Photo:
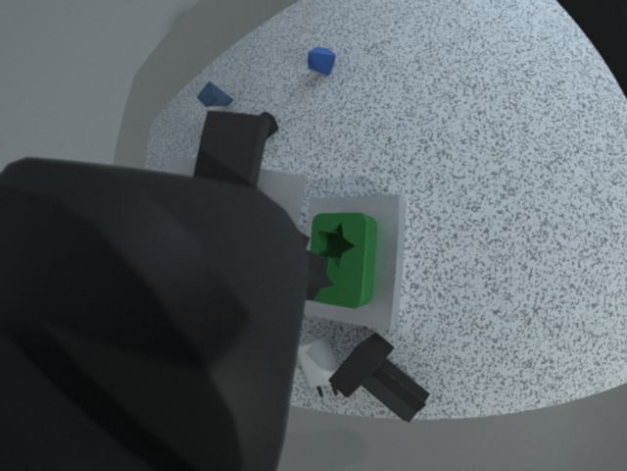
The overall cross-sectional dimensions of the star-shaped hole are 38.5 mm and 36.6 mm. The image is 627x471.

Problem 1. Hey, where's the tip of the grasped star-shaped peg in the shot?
(315, 277)
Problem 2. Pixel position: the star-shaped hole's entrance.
(333, 244)
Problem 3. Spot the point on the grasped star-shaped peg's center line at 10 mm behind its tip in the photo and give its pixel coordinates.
(308, 275)
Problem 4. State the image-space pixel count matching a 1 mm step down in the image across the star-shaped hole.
1.2
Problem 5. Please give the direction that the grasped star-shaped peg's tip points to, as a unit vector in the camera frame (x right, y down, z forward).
[0.52, 0.27, 0.81]
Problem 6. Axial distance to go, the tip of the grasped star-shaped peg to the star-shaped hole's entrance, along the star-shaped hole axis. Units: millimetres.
16.1 mm
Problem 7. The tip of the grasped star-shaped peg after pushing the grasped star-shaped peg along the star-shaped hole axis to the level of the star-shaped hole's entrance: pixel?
(325, 276)
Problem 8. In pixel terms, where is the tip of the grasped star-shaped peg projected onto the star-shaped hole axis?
(323, 243)
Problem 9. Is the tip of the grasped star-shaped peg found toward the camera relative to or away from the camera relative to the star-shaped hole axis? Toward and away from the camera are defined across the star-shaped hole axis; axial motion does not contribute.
away
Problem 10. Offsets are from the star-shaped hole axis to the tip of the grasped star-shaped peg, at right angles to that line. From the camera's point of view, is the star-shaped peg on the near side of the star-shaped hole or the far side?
The far side.
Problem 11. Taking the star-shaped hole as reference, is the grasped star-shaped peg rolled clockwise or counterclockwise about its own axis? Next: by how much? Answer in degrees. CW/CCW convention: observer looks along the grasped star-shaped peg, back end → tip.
clockwise, 12 degrees
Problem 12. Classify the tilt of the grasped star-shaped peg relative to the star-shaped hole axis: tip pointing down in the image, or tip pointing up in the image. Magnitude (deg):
down, 11 degrees
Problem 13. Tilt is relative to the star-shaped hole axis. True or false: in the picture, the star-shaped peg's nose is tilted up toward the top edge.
False
